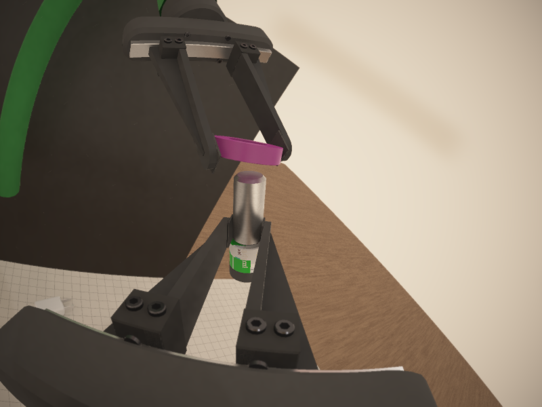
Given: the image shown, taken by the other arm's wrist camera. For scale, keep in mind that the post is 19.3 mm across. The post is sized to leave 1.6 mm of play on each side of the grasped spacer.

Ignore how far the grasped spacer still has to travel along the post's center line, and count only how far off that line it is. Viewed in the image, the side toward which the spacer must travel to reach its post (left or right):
Right
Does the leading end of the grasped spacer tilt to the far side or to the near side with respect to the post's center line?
Near side
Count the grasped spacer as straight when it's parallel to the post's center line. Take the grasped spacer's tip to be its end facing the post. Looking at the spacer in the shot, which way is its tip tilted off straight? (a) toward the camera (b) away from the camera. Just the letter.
a
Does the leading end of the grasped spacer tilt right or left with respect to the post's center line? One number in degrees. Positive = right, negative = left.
-7
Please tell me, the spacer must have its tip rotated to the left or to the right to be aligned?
To the right.
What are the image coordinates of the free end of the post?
(250, 174)
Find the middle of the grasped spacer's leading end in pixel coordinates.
(244, 157)
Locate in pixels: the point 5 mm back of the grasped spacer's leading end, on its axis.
(246, 149)
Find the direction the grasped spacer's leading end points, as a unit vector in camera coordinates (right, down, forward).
[-0.19, 0.95, 0.26]
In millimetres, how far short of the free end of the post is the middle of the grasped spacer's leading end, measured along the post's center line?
10 mm
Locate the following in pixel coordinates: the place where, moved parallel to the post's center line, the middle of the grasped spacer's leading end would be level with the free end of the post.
(244, 174)
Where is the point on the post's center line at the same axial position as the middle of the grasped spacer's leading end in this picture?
(251, 157)
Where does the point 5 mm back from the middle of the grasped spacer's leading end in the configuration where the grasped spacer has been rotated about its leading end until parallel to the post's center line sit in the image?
(245, 149)
